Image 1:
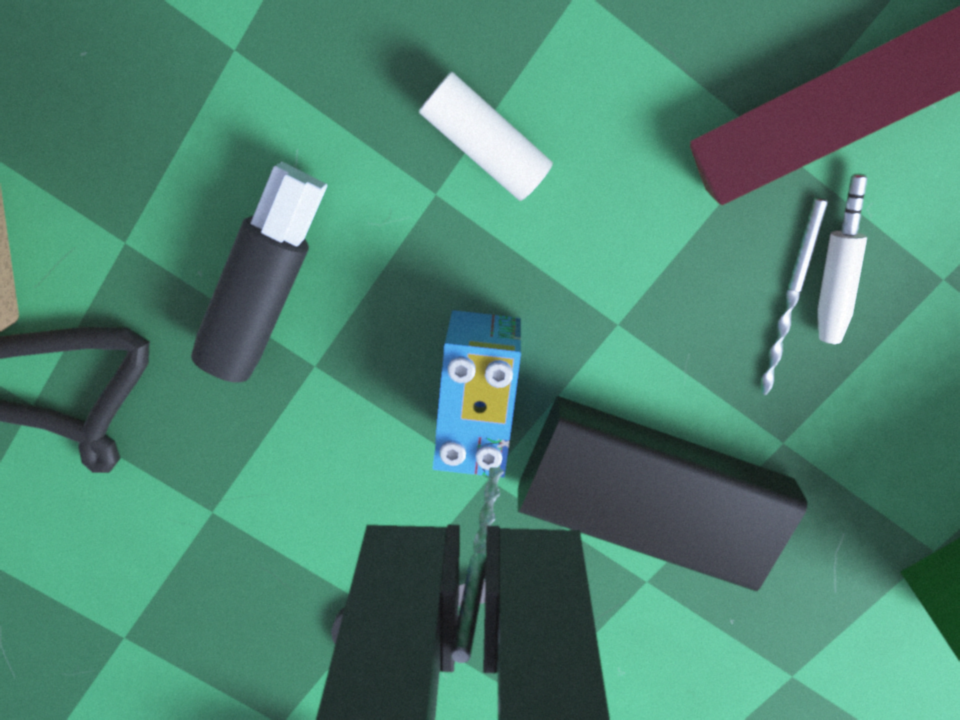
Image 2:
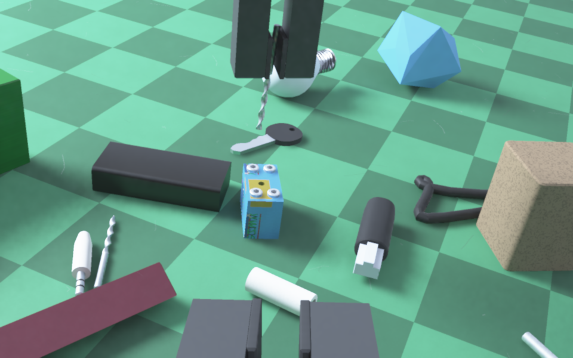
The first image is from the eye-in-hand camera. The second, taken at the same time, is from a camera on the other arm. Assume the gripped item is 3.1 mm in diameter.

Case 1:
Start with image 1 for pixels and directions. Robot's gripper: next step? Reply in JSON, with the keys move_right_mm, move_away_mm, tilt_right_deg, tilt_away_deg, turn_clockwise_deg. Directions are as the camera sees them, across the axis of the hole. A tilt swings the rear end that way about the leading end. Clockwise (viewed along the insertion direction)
{"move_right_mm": -4.6, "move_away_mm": 1.8, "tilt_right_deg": 4, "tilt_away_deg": -4, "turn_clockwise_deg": 0}
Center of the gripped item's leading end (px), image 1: (496, 470)
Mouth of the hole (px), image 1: (479, 407)
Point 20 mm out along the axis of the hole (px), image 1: (475, 448)
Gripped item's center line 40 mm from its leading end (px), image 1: (469, 610)
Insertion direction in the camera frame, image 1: [0.04, -0.38, 0.92]
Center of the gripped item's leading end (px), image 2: (258, 129)
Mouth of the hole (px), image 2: (261, 183)
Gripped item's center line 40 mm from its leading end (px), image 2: (273, 46)
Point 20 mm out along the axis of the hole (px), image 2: (265, 149)
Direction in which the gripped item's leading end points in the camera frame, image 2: [-0.18, 0.86, 0.47]
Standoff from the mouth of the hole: 31.8 mm
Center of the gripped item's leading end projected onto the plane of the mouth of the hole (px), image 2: (252, 185)
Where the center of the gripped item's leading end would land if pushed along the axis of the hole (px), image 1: (500, 401)

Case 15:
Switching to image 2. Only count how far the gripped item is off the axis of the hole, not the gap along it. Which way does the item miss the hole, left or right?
left

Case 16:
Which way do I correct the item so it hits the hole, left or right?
right
